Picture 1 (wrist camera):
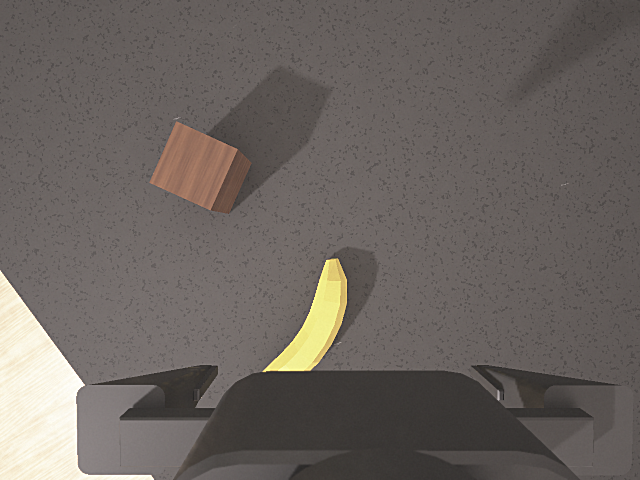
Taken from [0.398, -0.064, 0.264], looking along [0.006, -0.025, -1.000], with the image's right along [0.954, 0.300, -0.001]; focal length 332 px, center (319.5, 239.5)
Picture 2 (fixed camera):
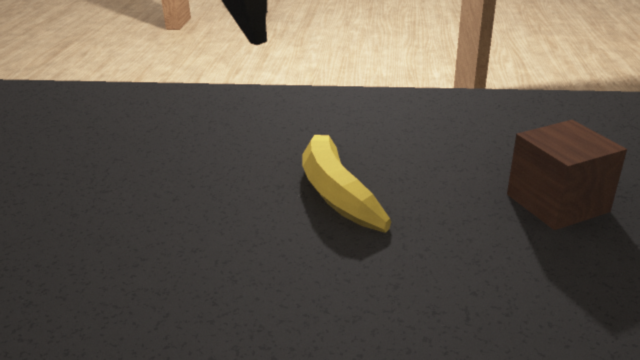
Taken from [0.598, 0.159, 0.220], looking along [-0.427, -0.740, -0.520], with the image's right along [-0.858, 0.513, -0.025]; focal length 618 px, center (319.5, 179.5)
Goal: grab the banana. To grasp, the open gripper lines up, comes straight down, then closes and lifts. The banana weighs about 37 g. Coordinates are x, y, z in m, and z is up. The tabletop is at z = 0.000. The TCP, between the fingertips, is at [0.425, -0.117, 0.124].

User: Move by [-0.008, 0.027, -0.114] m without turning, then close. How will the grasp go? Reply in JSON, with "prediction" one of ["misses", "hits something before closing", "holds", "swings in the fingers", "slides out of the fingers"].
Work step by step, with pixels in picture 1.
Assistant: Open fingertips: [263, 271] and [403, 271]
Their height above the table: 0.010 m
Way in: clear.
The fingers overlap it by 0.005 m from their tips.
They meet a corner or a slope.
That's too steep for friction to hold.
Answer: {"prediction": "slides out of the fingers"}

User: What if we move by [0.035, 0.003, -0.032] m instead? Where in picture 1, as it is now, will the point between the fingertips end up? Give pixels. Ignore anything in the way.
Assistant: [405, 357]

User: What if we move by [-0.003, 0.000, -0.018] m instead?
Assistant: [334, 352]

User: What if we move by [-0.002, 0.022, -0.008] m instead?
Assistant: [354, 315]

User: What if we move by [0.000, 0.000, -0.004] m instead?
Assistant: [343, 365]

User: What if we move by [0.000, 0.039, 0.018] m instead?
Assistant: [379, 289]

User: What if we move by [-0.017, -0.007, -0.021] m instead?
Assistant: [302, 355]

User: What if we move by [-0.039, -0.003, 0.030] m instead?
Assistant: [235, 380]

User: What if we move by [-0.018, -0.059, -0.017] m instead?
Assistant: [267, 458]
